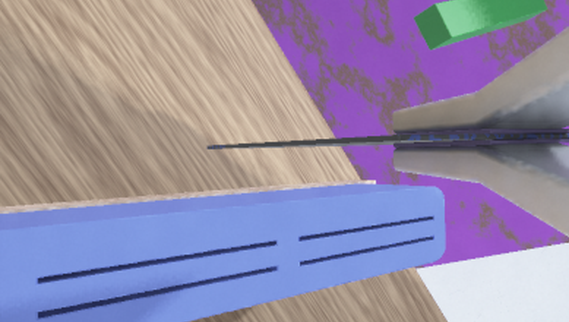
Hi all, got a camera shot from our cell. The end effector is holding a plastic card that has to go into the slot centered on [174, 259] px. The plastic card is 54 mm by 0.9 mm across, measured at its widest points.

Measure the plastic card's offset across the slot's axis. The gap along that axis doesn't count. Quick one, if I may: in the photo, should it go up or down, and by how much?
Down, 37.7 mm

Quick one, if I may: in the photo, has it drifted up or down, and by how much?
Up, 37.7 mm

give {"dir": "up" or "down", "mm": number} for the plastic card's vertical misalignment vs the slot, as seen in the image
{"dir": "up", "mm": 37.7}

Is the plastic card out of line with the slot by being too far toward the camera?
No

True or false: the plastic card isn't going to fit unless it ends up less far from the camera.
True
